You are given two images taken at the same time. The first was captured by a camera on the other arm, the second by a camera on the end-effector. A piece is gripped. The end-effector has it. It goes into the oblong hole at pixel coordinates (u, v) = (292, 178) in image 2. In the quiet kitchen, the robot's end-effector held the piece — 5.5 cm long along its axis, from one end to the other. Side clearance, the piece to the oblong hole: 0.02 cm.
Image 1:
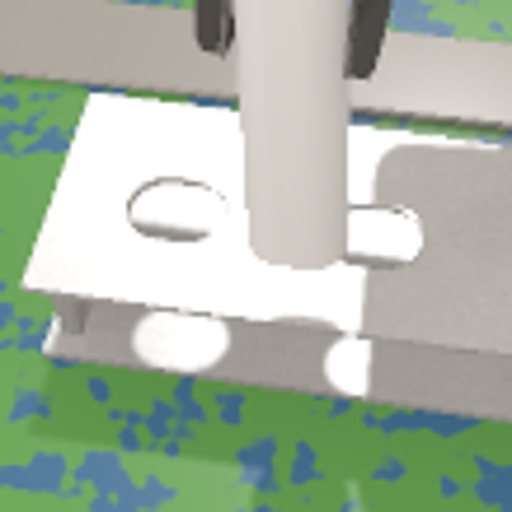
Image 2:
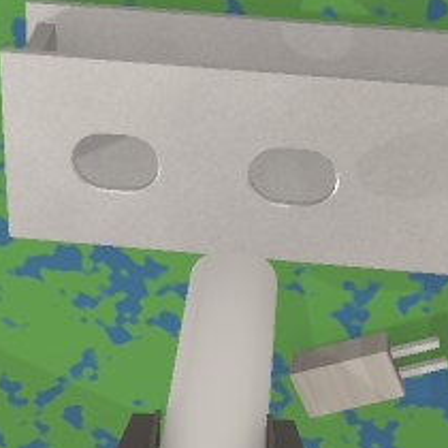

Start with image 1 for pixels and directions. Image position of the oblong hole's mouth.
(373, 235)
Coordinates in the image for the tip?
(298, 242)
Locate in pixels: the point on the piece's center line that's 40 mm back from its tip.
(293, 37)
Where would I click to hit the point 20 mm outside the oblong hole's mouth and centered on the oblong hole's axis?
(369, 153)
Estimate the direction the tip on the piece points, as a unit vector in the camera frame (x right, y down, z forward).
[-0.06, 0.68, 0.73]
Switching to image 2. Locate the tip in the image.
(234, 277)
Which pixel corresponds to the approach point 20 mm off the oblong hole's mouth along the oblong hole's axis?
(285, 250)
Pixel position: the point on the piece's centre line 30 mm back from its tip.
(219, 395)
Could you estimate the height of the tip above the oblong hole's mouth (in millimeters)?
12.9 mm
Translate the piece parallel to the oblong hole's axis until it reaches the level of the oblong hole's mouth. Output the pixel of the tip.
(241, 231)
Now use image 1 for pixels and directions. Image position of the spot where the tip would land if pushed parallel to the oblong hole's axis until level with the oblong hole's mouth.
(303, 292)
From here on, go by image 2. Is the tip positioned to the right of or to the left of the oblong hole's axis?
Left
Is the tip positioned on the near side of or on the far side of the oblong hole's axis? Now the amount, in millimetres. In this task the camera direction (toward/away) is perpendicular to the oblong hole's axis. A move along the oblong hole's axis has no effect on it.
Far side, 11.4 mm
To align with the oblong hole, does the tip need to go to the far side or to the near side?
Near side
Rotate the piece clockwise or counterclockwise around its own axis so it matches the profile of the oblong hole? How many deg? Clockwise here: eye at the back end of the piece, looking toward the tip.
0 deg
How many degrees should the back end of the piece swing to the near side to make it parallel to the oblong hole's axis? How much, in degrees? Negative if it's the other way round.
-4
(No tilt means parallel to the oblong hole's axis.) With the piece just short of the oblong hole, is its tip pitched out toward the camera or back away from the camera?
Back away from the camera
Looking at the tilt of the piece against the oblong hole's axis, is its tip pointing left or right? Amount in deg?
Left, 1 deg
